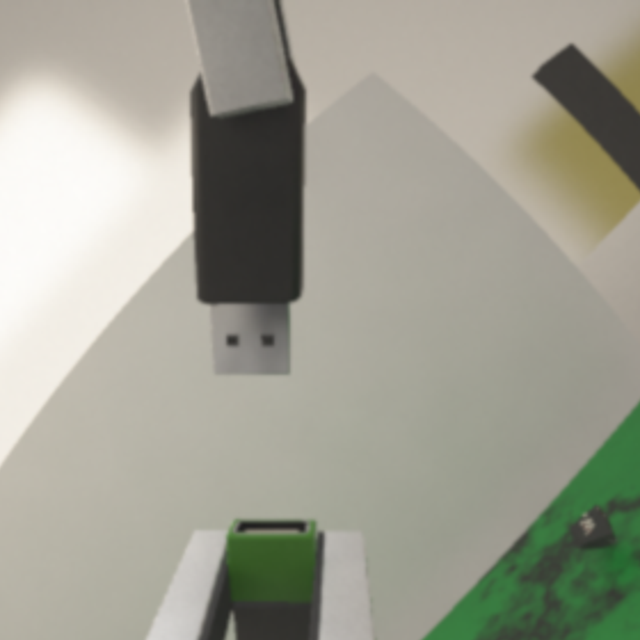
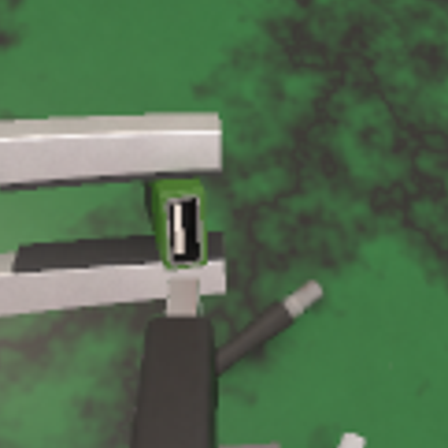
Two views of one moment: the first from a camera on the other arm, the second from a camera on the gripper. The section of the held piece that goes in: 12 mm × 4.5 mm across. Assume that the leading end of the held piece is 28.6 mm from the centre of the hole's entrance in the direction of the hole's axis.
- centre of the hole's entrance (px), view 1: [271, 527]
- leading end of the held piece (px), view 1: [253, 370]
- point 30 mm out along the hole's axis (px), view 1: [265, 358]
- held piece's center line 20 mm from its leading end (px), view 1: [249, 245]
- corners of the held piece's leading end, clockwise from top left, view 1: [219, 365], [292, 365], [290, 375], [213, 375]
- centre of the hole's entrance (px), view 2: [184, 231]
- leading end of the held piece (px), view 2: [186, 311]
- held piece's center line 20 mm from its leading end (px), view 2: [179, 393]
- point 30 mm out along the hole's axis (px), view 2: [216, 319]
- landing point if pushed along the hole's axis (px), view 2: [160, 228]
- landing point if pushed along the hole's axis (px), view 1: [261, 536]

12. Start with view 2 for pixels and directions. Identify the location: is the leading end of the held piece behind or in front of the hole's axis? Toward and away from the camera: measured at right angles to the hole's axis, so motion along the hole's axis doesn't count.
in front

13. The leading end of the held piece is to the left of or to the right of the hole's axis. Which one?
left

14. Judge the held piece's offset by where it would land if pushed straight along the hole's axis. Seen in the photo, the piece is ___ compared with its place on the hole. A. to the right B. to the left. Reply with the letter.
B

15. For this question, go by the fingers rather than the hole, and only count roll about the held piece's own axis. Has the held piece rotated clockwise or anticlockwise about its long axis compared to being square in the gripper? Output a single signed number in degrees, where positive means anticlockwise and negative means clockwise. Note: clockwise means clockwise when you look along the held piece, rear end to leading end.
0

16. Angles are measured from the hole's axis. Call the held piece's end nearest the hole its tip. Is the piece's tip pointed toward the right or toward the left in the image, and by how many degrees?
Toward the right, 13°

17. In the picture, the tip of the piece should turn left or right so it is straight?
left
